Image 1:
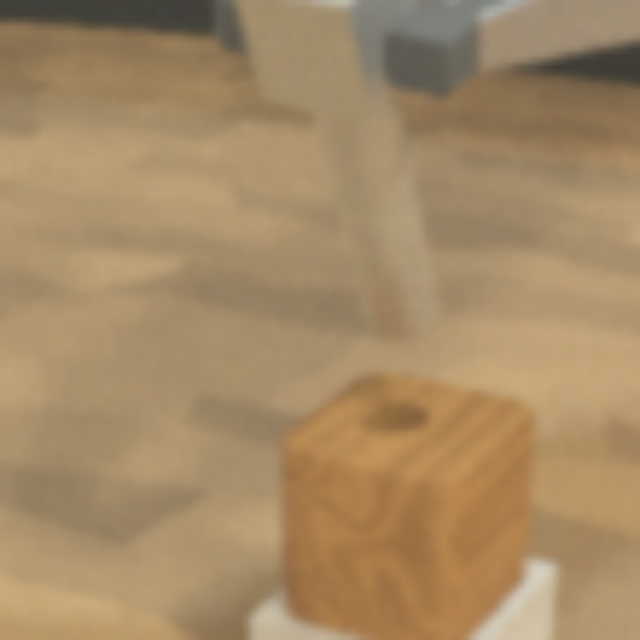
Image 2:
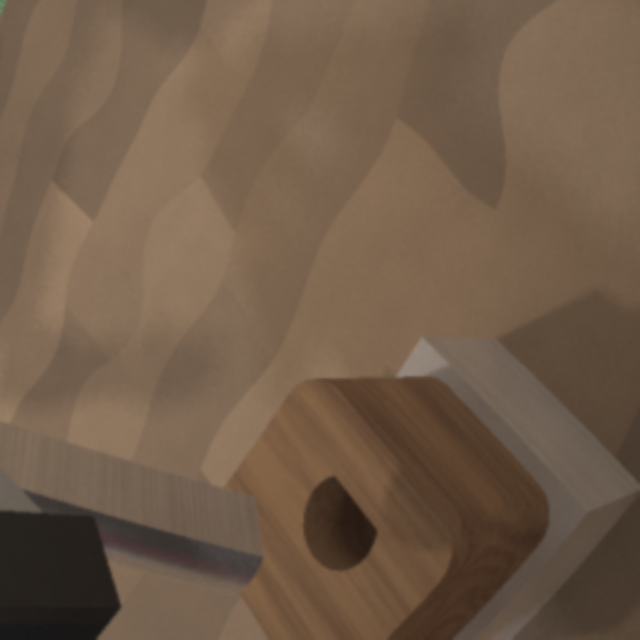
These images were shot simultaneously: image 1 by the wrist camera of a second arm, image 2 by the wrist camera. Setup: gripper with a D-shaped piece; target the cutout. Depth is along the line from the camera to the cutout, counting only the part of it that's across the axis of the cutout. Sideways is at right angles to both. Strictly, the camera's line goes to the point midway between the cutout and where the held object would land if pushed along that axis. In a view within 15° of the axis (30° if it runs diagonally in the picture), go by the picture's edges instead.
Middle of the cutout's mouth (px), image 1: [391, 416]
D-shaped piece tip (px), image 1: [400, 312]
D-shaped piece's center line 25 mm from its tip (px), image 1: [376, 203]
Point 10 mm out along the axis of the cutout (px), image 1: [392, 360]
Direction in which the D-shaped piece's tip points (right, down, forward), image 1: [0.14, 0.49, 0.86]
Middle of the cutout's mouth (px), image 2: [339, 522]
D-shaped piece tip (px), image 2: [244, 545]
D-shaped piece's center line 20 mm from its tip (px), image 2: [96, 504]
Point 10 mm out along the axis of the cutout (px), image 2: [293, 531]
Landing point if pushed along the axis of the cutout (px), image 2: [334, 529]
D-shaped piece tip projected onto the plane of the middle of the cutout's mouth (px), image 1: [398, 417]
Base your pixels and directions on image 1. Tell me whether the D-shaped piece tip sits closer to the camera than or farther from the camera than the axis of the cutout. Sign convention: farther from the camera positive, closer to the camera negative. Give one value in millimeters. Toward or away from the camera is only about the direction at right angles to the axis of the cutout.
-0.5
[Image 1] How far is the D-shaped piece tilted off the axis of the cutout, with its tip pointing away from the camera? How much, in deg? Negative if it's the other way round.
27
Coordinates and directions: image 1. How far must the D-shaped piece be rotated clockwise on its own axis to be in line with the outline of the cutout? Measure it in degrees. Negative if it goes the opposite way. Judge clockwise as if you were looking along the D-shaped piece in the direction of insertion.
-2
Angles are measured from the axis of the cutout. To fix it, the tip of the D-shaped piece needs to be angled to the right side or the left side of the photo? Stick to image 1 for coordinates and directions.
It needs to be angled to the left side.
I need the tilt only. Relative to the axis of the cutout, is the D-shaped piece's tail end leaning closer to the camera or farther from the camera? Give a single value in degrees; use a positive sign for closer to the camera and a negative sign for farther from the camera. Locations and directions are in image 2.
-20
